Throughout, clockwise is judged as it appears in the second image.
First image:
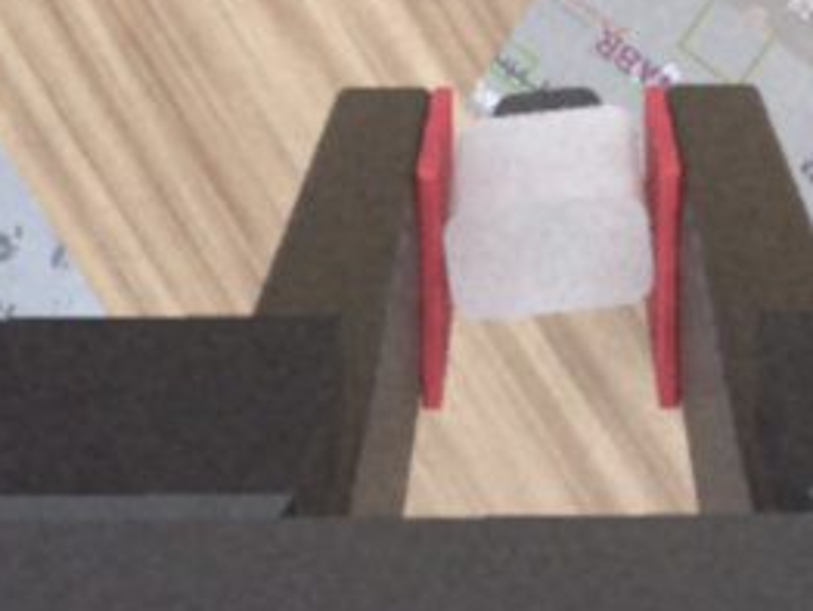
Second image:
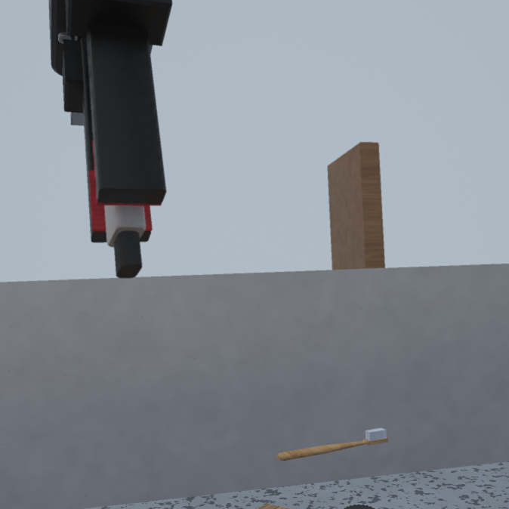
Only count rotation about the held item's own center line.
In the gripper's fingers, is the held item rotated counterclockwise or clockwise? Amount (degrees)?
6.2° clockwise
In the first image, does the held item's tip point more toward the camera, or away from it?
away
